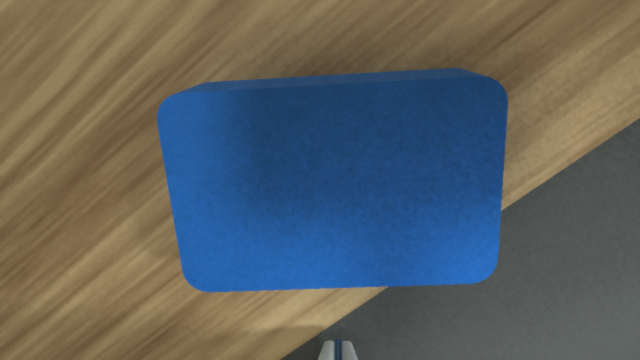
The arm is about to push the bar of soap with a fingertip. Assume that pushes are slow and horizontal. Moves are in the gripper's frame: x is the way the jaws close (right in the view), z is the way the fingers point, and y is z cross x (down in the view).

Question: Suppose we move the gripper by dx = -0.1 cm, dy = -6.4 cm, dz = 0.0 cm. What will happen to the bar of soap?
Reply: It slides along with almost no turn.

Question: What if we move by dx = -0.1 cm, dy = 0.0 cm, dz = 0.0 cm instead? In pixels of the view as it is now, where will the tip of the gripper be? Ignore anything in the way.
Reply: [334, 357]
